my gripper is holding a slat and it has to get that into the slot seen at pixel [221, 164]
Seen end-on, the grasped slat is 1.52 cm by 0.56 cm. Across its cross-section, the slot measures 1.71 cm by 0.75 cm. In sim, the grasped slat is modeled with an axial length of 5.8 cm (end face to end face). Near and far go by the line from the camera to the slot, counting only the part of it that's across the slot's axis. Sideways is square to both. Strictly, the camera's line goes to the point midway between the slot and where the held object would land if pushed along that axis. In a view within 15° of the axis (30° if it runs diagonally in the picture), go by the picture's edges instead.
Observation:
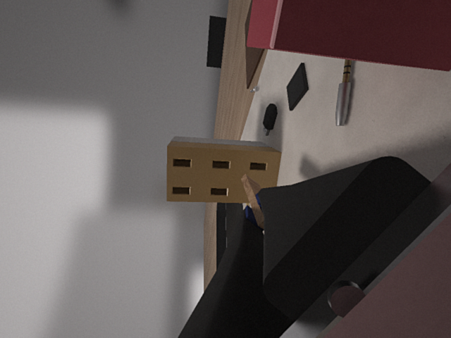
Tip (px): (249, 181)
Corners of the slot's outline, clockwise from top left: (212, 160), (229, 161), (229, 168), (212, 168)
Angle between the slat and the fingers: 22°
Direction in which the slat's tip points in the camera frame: [-0.11, -0.43, 0.90]
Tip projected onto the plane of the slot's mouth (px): (239, 167)
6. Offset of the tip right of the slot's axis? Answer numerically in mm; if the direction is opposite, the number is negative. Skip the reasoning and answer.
14.9
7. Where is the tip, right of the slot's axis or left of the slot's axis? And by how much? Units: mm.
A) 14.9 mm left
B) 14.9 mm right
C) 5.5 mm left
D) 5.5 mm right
B
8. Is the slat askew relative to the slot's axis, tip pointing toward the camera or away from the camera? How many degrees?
Toward, 8°
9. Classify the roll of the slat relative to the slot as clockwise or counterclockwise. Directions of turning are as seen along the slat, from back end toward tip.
Clockwise
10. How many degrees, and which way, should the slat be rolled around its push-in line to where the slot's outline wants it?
34° counterclockwise.
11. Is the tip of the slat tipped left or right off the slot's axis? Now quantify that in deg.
Right, 6°
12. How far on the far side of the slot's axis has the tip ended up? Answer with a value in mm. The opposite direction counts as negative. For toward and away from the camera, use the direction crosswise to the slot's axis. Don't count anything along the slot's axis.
12.4
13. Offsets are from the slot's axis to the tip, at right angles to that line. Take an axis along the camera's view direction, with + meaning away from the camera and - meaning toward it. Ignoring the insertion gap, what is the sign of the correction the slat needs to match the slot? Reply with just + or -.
-
